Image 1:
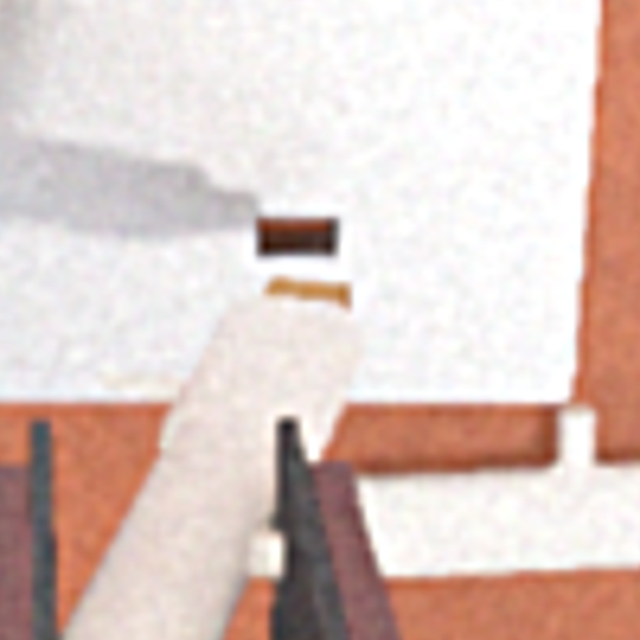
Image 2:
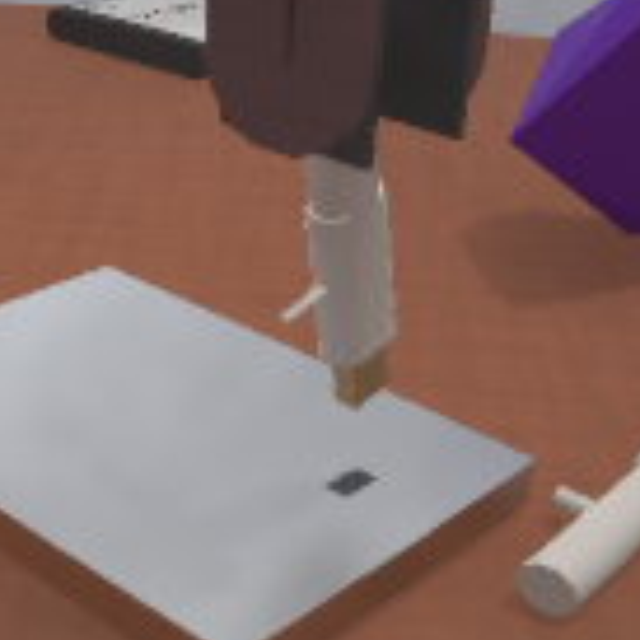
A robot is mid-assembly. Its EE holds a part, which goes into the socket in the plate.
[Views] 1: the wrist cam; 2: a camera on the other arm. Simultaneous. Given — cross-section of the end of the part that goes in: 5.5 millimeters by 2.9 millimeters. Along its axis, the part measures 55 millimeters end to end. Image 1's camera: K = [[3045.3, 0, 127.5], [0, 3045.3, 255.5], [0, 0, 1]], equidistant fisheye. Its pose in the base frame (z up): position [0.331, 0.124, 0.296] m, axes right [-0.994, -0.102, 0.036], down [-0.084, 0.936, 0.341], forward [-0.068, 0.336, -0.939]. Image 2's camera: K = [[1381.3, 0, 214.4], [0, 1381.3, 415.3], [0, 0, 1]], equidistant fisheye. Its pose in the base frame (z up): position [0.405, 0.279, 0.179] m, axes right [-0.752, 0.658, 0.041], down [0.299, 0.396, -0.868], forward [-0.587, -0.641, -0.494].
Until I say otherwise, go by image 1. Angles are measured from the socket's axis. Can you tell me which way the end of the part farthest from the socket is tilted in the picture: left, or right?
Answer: Left
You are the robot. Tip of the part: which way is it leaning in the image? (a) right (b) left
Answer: a
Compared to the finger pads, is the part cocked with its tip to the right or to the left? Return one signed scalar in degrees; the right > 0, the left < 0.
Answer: 16
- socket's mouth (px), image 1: (297, 238)
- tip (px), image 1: (312, 298)
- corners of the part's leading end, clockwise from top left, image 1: (271, 274), (354, 282), (352, 322), (270, 314)
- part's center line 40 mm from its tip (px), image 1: (178, 566)
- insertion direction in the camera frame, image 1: [-0.04, -0.34, 0.94]
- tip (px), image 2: (361, 392)
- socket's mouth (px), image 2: (351, 481)
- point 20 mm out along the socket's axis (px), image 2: (368, 320)
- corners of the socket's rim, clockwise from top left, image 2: (324, 485), (356, 466), (378, 477), (346, 496)
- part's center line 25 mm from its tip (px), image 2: (345, 198)
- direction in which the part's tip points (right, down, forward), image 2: [0.13, 0.74, 0.66]
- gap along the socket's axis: 11.5 mm
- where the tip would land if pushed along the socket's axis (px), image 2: (352, 481)
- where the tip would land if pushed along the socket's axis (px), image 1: (297, 239)
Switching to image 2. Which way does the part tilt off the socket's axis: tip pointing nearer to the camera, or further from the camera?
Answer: further
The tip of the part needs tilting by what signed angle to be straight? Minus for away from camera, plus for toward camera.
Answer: +14°
